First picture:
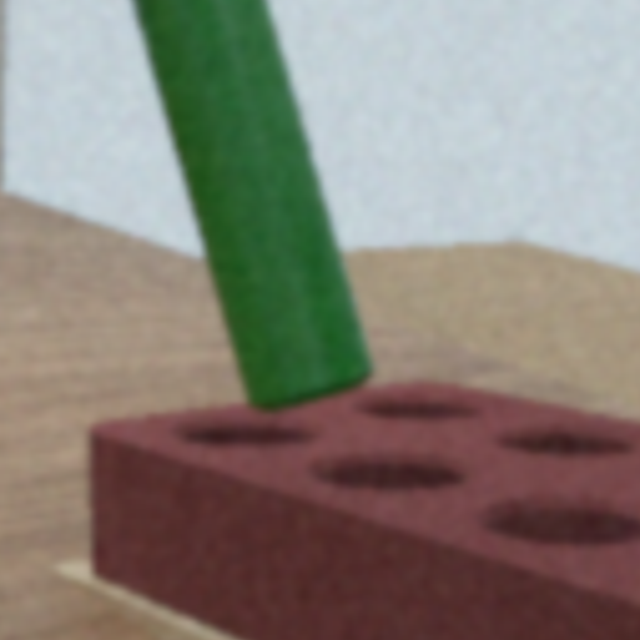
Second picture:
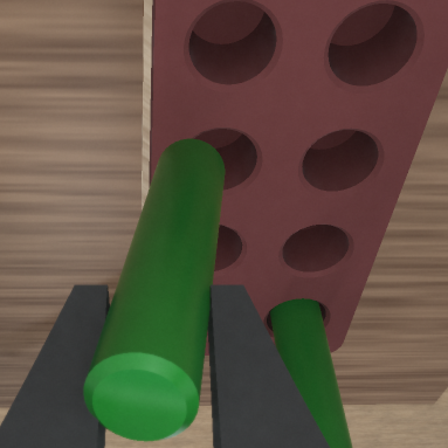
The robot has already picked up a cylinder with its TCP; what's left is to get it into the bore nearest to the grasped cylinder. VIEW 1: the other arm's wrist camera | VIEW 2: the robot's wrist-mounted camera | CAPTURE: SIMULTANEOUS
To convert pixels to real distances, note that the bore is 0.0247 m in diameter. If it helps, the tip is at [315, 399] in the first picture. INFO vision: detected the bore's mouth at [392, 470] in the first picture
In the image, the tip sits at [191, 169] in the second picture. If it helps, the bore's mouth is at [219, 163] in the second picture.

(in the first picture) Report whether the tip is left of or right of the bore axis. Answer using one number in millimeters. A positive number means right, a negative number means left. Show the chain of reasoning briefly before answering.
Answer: Tip at [315, 399], bore at [392, 470]
Gap along the axis ≈ 11.6 mm
Pushed straight in, it lands at [315, 471]
Its miss has a component of 77.6 px left
Scale that way ≈ 6.36 px/mm
Offset = 77.6 / 6.36 = 12.2 mm
=> -12.2

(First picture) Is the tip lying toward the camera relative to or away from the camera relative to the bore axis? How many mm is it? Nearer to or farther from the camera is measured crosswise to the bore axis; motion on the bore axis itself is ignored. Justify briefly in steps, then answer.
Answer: The first picture: tip at [315, 399], bore at [392, 470]
The second picture: tip at [191, 169], bore at [219, 163]
Let g be the gap along the axis, d the offset away from the first picture's camera, and s the offset to the right in the first picture
s ≈ -12.2 mm
In the first picture it looks 11.0 mm out along the axis: 0.98 g + 0.22 d + 0.01 s = 11.0
In the second picture it looks -8.8 mm across the axis (right is positive): 0.76 d + 0.65 s = -8.8
Solving: g = 11.6 mm, d = -1.1 mm
=> 1.1 mm toward

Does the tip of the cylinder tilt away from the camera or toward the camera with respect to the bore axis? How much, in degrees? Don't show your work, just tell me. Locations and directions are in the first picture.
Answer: 7° toward

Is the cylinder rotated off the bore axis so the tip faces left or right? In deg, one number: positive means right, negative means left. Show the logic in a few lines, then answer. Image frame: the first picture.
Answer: Tip at [315, 399]
50 mm back along its center line: [225, 86]
If it were straight, that would be at [316, 72]
The difference has a component of 93.0 px left
At about 6.64 px/mm, that's 93.0 / 6.64 = 14.0 mm
Its back end leans asin(14.0 / 50) = 16° that way, so its tip points right
=> 16
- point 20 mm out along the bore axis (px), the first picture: [394, 345]
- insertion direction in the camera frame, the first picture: [-0.02, 0.99, 0.17]
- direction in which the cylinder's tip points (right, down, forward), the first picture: [0.27, 0.96, 0.08]
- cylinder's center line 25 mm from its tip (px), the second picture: [183, 204]
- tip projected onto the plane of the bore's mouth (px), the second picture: [189, 146]

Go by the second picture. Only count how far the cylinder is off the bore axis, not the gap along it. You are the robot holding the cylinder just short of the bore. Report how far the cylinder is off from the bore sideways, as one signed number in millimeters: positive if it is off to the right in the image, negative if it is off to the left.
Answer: -9.1 mm
